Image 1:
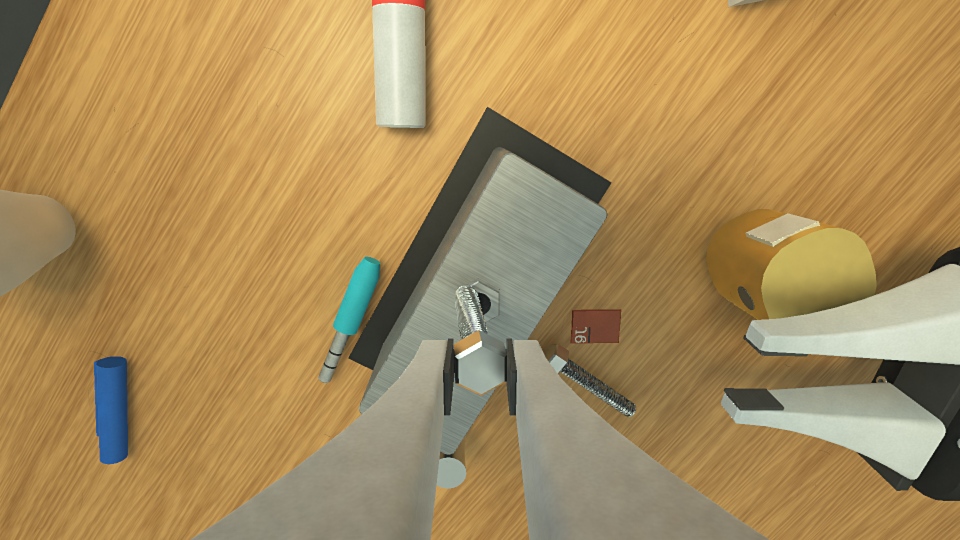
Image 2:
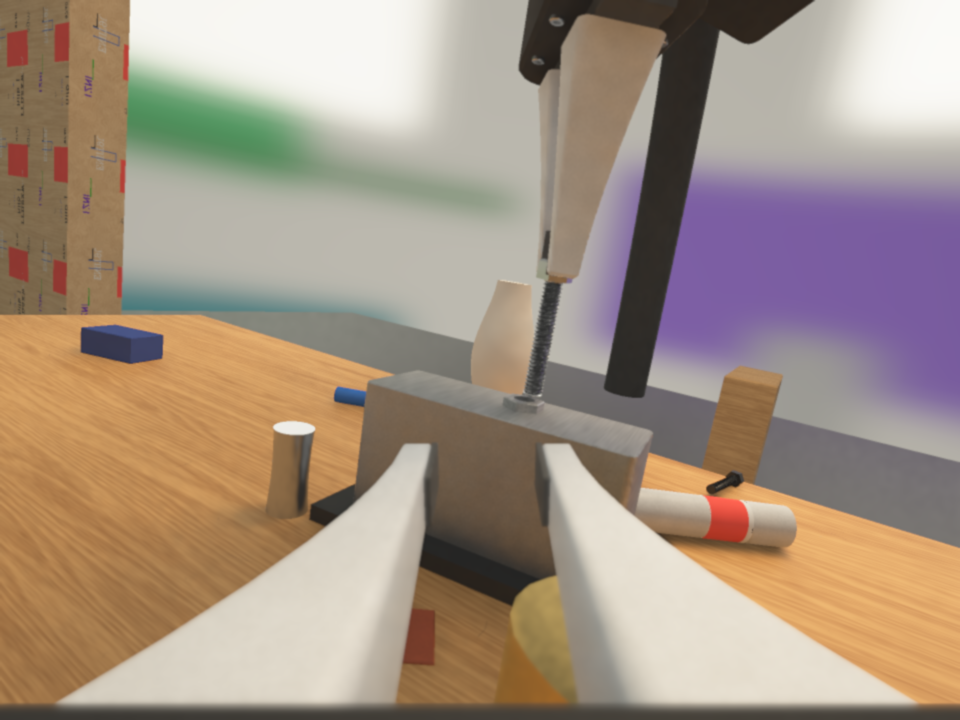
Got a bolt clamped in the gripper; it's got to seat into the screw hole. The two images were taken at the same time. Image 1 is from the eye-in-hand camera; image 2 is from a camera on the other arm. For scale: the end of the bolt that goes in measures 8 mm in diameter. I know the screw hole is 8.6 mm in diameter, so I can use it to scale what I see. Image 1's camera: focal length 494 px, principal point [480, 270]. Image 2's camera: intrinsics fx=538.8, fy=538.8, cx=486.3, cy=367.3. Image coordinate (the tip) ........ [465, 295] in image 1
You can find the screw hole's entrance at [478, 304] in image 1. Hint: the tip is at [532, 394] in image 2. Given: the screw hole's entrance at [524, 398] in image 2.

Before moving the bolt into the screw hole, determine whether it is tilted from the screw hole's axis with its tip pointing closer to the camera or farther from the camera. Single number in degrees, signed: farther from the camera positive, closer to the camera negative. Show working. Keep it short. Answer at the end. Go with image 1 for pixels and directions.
Tip at [465, 295]
50 mm back along its center line: [479, 362]
If it were straight, that would be at [465, 362]
The difference has a component of 0.9 px farther from the camera
At about 3.72 px/mm, that's 0.9 / 3.72 = 0.2 mm
Its tail end leans asin(0.2 / 50) = 0° that way
Answer: 0
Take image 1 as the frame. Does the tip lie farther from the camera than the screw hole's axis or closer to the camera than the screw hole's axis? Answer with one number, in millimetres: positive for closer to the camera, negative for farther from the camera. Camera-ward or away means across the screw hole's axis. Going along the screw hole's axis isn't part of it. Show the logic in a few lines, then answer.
Image 1: tip at [465, 295], screw hole at [478, 304]
Image 2: tip at [532, 394], screw hole at [524, 398]
Let g be the gap along the axis, d the offset away from image 1's camera, and s the offset to the right in image 1
s ≈ -4.3 mm
In image 1 it looks -3.3 mm out along the axis: 0.34 g + 0.94 d + 0.03 s = -3.3
In image 2 it looks 2.5 mm out along the axis: 0.97 g - 0.05 d - 0.22 s = 2.5
Solving: g = 1.4 mm, d = -3.9 mm
Answer: +3.9
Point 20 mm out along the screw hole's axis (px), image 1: [480, 326]
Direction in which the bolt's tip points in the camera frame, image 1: [-0.10, -0.28, 0.96]
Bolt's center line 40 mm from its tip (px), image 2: [550, 297]
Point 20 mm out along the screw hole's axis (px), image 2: [532, 350]
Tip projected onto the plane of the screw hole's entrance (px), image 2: [531, 397]
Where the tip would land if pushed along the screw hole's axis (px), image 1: [465, 294]
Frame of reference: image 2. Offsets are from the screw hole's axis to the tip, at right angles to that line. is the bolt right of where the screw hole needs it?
yes
